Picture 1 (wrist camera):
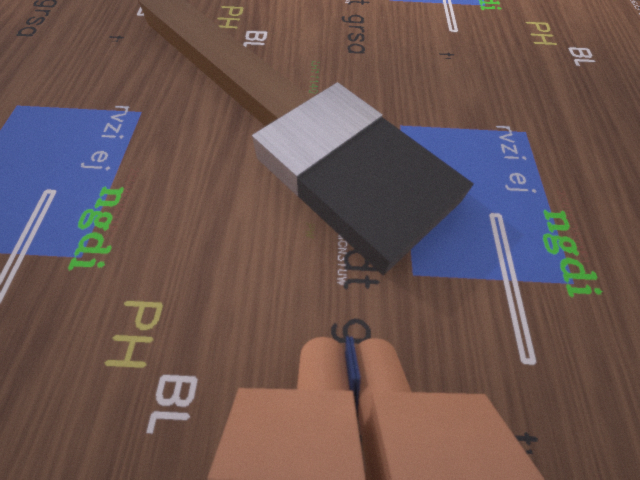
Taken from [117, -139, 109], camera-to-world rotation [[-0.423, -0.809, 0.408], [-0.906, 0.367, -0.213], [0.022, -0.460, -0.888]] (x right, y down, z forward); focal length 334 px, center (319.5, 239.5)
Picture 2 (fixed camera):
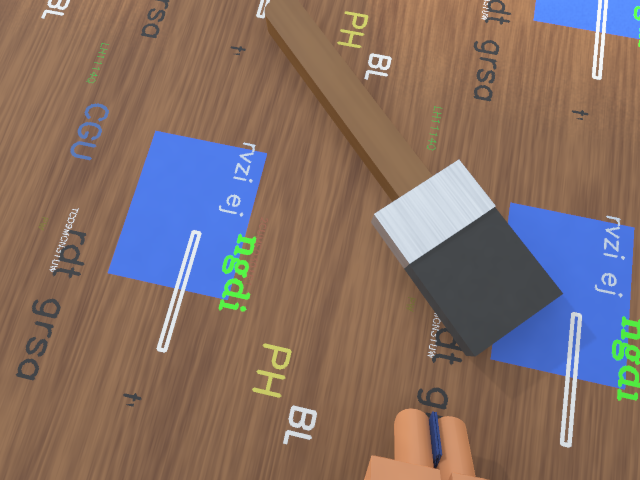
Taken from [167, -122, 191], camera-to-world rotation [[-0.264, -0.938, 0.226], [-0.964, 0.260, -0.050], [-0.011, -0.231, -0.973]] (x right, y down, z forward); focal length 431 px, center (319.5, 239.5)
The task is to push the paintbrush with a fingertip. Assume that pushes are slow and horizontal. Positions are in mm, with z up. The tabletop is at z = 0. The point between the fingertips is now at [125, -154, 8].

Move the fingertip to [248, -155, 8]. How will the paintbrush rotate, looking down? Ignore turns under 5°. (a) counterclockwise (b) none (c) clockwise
b

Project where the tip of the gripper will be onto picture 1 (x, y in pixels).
[221, 91]

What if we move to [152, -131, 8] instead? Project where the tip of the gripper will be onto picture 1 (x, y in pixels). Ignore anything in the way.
[242, 308]

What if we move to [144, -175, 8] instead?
[379, 274]

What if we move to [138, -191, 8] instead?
[430, 273]
